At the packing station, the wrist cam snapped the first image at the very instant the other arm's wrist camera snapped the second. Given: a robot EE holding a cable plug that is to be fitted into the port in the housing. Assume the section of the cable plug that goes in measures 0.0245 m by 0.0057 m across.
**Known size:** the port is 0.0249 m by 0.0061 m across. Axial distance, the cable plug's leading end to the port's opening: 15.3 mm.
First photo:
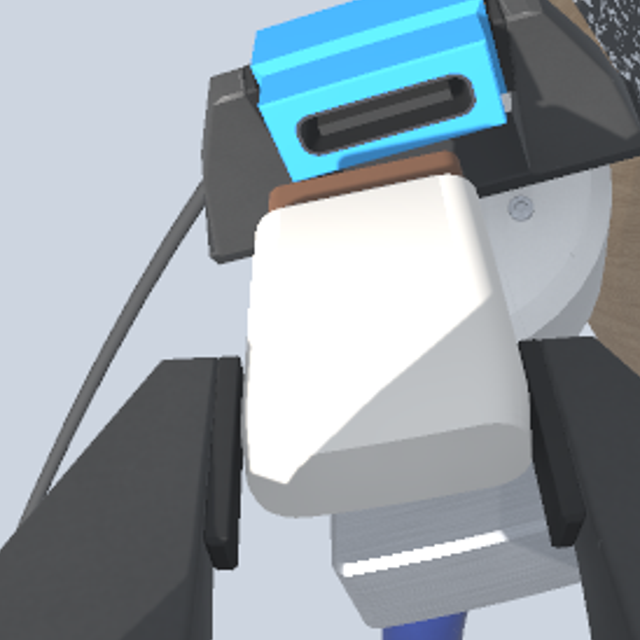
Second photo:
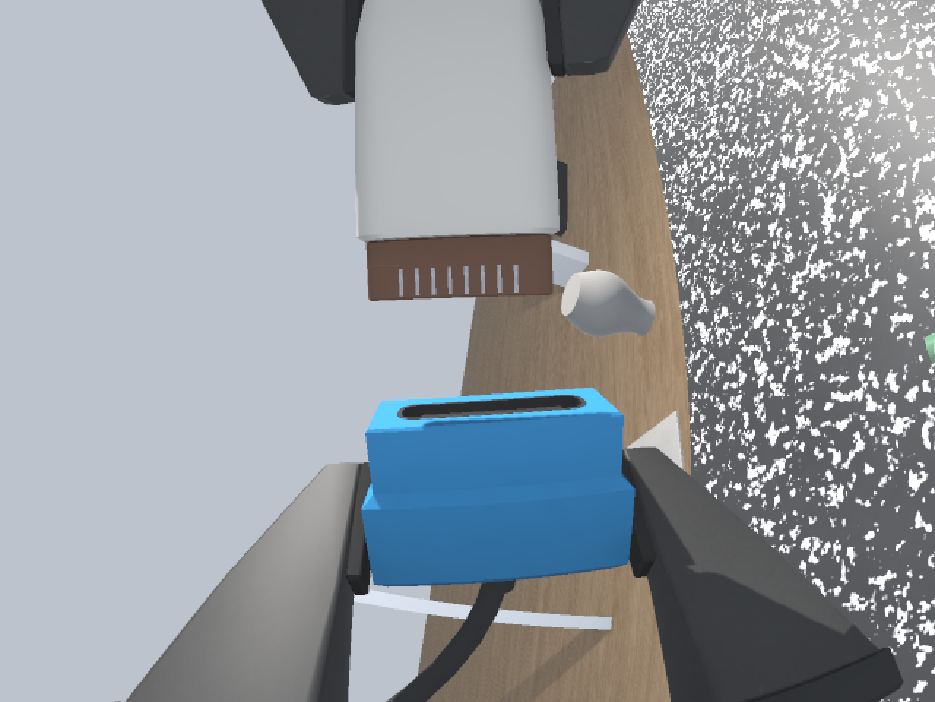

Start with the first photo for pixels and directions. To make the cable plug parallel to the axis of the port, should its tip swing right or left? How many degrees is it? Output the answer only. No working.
Right, 1 degree
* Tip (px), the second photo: (460, 296)
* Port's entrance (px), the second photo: (492, 407)
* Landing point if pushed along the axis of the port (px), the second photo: (466, 408)
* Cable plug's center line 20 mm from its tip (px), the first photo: (374, 294)
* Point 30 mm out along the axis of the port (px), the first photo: (400, 259)
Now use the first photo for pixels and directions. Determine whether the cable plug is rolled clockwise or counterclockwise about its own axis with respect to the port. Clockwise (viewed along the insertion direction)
Clockwise
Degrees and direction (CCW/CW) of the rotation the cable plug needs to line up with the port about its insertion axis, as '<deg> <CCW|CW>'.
5 CCW
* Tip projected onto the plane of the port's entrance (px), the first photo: (361, 120)
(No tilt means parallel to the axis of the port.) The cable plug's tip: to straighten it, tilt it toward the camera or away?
Toward, by 2°.
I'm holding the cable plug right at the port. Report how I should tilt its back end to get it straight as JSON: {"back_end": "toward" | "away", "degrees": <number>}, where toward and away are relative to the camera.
{"back_end": "away", "degrees": 2}
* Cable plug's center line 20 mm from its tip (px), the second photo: (455, 149)
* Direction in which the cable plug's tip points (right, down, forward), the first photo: [-0.04, -0.58, 0.81]
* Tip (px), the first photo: (365, 185)
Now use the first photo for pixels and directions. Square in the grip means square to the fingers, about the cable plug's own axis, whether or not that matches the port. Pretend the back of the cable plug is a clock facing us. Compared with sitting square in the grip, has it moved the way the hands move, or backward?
It has moved backward, 12°.
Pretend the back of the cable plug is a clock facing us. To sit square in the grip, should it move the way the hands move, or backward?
It should move the way the hands move, 12°.
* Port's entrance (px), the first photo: (385, 115)
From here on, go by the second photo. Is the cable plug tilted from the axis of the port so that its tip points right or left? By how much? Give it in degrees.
Left, 1 degree
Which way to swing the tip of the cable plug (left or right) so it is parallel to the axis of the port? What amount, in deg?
Right, 1 degree
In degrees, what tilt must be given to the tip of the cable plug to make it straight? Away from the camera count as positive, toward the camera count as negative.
+2°
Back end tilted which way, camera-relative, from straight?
Away from the camera.
